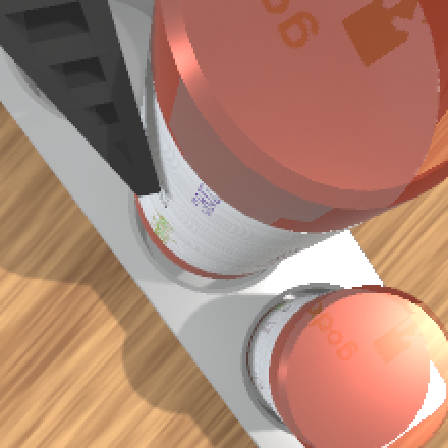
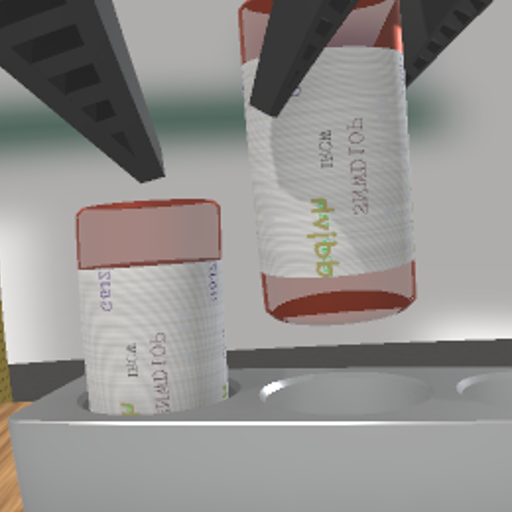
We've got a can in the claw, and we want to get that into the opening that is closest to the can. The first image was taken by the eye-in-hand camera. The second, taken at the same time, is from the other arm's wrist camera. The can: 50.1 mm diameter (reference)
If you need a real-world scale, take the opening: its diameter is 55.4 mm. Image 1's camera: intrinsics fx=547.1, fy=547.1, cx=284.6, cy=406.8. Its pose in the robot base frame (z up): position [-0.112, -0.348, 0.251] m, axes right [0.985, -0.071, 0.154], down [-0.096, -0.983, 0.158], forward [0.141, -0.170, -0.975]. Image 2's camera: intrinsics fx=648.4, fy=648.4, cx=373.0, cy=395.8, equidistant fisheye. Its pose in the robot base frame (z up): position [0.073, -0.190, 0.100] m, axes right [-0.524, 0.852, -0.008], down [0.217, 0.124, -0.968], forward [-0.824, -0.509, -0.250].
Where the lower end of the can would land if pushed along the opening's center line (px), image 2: (342, 390)
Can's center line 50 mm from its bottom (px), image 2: (329, 154)
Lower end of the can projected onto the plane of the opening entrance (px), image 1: (216, 213)
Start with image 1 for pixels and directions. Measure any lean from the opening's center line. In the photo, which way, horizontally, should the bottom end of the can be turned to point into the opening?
Right
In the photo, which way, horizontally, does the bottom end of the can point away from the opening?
Left
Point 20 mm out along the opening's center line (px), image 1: (216, 196)
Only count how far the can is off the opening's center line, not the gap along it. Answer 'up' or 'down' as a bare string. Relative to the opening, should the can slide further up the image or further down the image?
up
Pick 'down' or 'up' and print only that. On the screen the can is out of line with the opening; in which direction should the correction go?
up
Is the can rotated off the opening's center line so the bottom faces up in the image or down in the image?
Down
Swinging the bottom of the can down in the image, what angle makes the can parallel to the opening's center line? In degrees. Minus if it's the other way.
-2
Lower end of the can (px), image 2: (341, 306)
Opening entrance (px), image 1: (214, 209)
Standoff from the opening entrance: 28.6 mm
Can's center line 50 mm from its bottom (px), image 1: (259, 139)
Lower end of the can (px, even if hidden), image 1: (219, 196)
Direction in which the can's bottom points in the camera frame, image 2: [0.06, 0.92, 0.38]
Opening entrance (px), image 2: (347, 390)
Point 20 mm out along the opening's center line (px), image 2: (346, 332)
